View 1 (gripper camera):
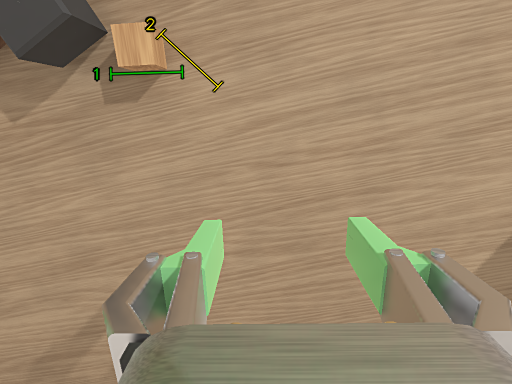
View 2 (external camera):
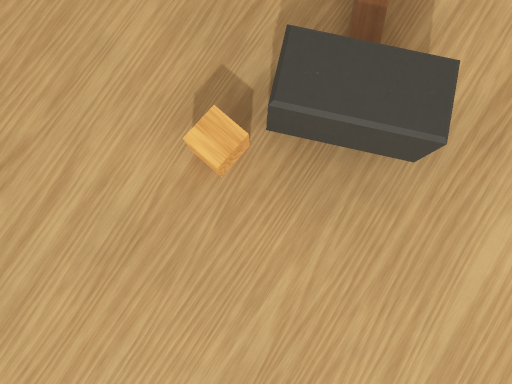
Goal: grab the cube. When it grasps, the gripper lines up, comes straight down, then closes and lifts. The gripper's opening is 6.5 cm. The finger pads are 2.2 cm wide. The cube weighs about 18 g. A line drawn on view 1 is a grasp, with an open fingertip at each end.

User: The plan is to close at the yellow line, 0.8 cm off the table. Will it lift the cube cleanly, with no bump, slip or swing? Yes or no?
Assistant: No

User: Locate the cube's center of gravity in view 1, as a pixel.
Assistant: (140, 48)
